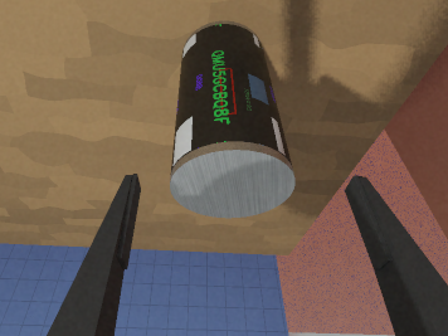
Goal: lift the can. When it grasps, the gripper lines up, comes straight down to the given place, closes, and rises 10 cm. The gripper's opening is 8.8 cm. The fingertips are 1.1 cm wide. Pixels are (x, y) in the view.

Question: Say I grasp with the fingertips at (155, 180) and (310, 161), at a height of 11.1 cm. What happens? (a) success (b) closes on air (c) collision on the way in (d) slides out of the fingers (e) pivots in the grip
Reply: a
